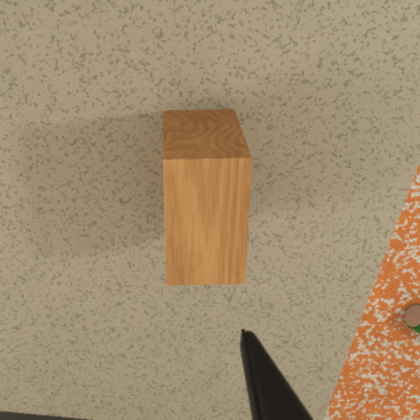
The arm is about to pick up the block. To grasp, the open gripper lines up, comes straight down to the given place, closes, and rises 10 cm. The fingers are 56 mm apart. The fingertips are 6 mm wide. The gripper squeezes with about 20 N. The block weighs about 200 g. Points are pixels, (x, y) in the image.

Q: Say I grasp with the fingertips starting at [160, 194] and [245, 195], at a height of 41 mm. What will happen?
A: It's held firmly, and lifts cleanly.
